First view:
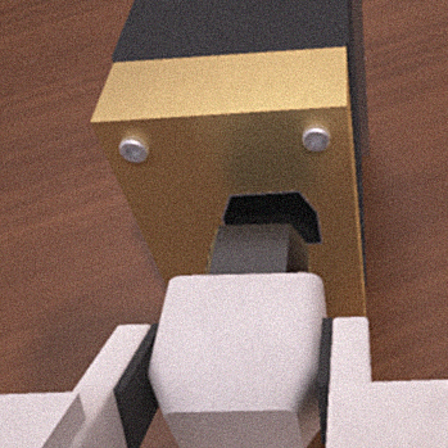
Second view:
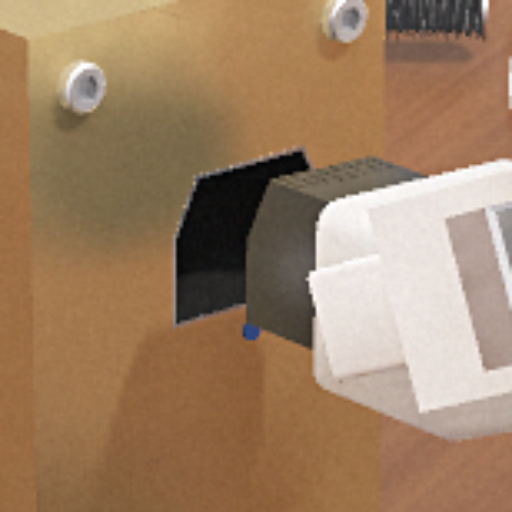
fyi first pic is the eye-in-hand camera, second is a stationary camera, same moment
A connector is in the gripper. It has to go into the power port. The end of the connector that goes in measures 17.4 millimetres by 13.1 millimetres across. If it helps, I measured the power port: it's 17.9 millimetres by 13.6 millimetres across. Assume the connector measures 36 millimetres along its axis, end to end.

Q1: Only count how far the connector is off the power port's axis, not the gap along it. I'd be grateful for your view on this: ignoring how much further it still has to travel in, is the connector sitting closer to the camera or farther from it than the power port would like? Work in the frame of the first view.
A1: closer
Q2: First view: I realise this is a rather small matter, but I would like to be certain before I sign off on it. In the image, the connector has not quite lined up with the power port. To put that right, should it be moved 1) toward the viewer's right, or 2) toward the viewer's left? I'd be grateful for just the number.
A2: 1
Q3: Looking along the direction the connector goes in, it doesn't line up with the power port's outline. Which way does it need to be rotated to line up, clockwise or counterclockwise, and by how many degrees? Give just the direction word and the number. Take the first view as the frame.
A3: counterclockwise 1.9
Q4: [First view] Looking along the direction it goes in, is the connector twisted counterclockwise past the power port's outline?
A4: No.
